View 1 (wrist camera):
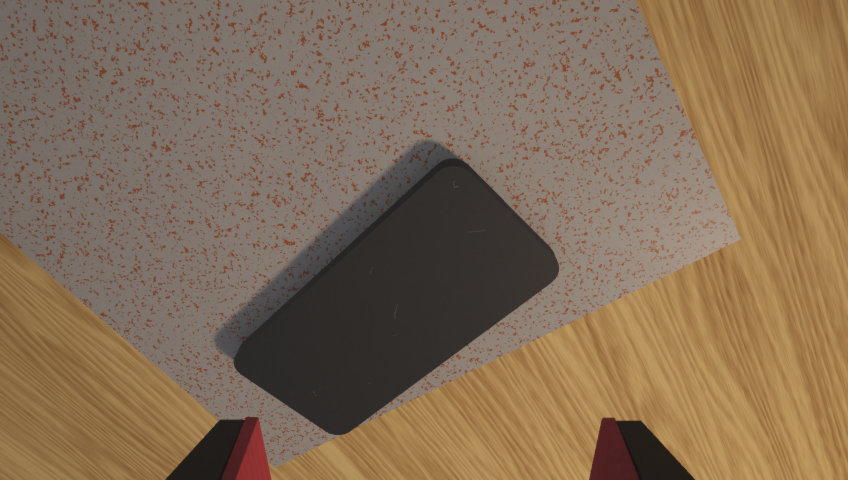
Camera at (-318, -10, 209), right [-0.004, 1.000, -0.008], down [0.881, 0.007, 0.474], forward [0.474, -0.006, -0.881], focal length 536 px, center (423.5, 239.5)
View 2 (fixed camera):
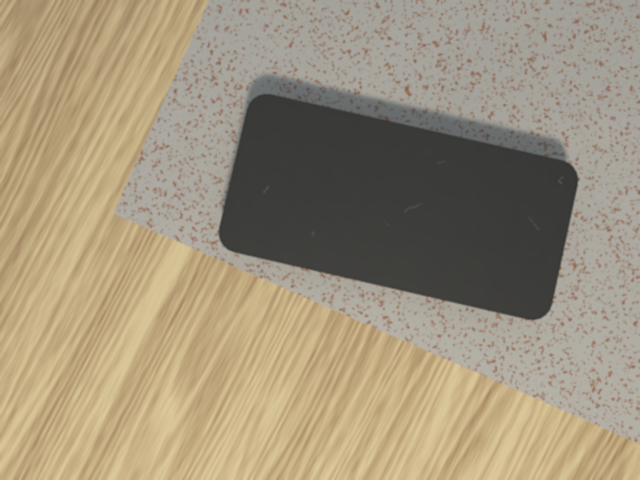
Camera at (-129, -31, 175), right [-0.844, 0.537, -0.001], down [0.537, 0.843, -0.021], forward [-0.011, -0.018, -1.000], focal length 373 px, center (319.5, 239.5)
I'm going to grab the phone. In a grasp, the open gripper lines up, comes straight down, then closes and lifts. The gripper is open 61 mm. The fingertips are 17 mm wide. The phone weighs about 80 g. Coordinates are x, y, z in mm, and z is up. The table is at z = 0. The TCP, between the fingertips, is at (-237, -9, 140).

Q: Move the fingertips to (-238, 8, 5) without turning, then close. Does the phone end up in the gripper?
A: No.

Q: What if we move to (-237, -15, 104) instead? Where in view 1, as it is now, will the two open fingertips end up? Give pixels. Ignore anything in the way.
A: (283, 328) and (531, 328)

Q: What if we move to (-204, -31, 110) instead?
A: (233, 442) and (463, 442)
